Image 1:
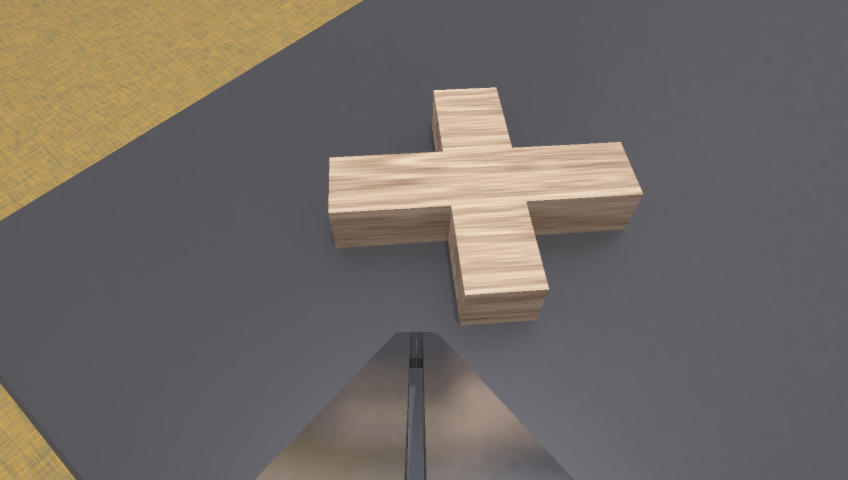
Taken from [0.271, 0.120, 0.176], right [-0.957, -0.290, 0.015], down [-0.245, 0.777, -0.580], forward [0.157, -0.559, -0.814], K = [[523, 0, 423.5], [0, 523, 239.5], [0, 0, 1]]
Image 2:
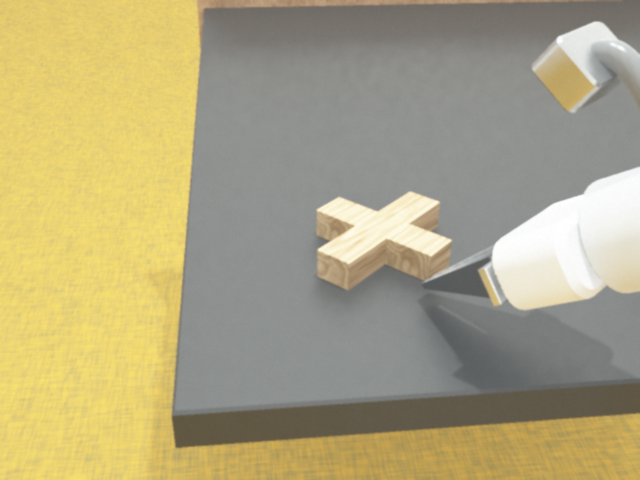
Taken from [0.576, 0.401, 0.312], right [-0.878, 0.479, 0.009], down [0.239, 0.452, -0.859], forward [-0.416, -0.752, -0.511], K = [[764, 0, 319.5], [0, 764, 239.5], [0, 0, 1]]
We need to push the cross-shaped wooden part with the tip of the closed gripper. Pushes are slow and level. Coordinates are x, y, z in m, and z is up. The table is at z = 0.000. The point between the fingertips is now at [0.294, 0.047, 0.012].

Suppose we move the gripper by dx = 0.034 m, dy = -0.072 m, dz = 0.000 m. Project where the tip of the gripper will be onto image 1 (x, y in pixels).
[390, 165]

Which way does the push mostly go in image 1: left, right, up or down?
up

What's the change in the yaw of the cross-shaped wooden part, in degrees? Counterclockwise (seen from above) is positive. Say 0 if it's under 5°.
-26
